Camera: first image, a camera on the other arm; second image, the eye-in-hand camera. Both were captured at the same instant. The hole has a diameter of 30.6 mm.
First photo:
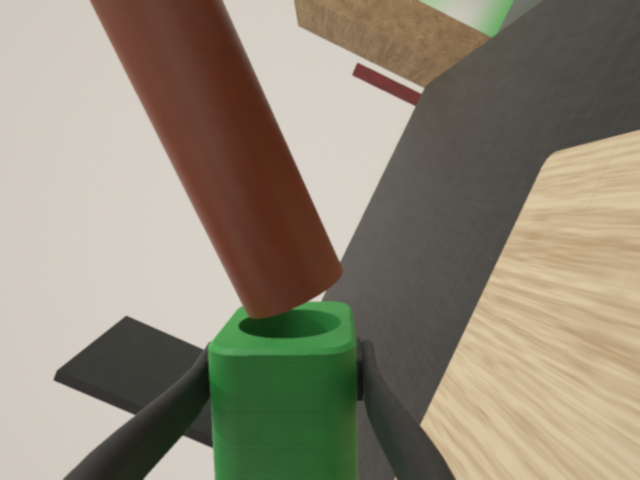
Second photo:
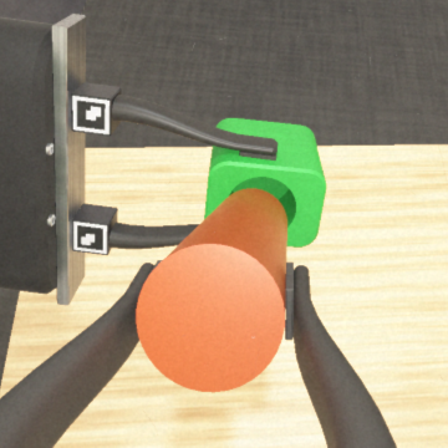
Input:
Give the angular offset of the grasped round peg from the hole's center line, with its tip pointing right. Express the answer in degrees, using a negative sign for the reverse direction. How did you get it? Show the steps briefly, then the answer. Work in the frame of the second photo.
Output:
Tip at (251, 224)
50 mm back along its center line: (242, 246)
If it were straight, that would be at (251, 300)
The difference has a component of 8.5 px left
At about 2.95 px/mm, that's 8.5 / 2.95 = 2.9 mm
Its tail end leans asin(2.9 / 50) = 3° that way, so its tip points right
=> 3
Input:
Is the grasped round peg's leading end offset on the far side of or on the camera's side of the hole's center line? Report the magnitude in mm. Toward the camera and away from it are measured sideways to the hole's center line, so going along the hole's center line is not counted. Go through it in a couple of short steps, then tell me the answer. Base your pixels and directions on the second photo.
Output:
The second photo: tip at (251, 224), hole at (261, 208)
The first photo: tip at (295, 290), hole at (290, 322)
Let g be the gap along the axis, d the offset away from the second photo's camera, and s the offset to the right in the second photo
s ≈ -4.3 mm
In the second photo it looks 6.6 mm out along the axis: 0.5 g + 0.87 d + 0.01 s = 6.6
In the first photo it looks 9.0 mm out along the axis: 0.96 g + 0.01 d + 0.28 s = 9.0
Solving: g = 10.6 mm, d = 1.5 mm
=> far side, 1.5 mm
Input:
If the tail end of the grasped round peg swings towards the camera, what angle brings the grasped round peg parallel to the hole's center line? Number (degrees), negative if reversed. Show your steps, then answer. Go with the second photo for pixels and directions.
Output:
If it were straight, the grasped round peg would be seen about 31° from end-on
It's seen about 9° from end-on
Its tail end leans 31 - 9 = 22° towards the camera, so its tip points away from the camera
=> -22
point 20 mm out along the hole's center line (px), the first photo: (288, 256)
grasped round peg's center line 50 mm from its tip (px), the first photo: (217, 126)
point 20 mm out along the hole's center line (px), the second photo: (262, 232)
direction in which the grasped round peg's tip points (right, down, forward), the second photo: [0.03, -0.02, 1.00]
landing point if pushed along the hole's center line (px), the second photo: (251, 211)
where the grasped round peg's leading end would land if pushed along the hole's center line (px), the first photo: (296, 326)
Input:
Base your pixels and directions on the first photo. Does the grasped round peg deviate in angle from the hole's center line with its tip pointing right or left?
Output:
right
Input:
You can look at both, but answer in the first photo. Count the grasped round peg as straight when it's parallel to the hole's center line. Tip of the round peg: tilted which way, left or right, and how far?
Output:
23° to the right
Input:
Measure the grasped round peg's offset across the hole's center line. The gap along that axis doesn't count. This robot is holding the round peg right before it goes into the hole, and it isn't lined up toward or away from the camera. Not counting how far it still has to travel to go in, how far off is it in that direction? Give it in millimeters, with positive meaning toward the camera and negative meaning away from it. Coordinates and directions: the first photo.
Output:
+4.3 mm
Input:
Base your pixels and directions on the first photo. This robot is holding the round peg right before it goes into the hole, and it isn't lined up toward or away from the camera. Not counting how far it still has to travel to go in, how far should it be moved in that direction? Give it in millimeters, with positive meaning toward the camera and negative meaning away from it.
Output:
-4.3 mm
